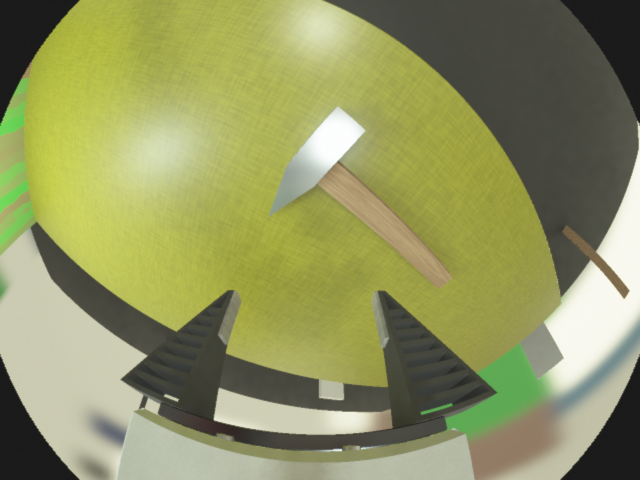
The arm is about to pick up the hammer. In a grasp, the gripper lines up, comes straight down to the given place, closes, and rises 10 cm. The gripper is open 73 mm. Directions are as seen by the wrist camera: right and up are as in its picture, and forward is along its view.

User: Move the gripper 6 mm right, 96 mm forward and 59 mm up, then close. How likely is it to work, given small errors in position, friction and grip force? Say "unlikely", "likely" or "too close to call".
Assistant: unlikely
